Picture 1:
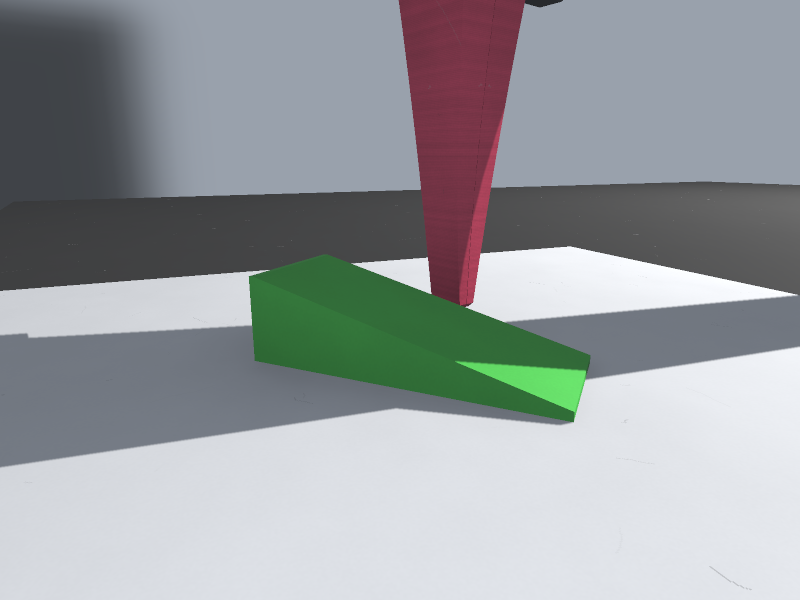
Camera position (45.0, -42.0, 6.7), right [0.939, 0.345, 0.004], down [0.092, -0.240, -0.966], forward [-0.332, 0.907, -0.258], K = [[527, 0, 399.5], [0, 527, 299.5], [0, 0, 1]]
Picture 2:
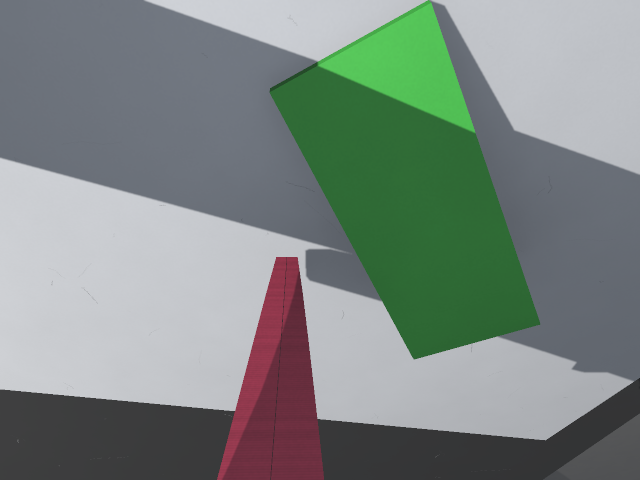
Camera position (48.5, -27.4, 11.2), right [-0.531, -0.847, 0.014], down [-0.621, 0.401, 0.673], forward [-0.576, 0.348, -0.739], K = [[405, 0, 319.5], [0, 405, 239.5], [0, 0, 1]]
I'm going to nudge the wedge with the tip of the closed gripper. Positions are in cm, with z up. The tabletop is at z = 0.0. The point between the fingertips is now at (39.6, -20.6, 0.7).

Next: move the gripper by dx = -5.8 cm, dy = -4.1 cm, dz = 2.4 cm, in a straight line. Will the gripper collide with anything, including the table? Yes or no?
Yes

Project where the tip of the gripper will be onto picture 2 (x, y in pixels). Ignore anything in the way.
(461, 362)

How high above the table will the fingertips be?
3.0 cm
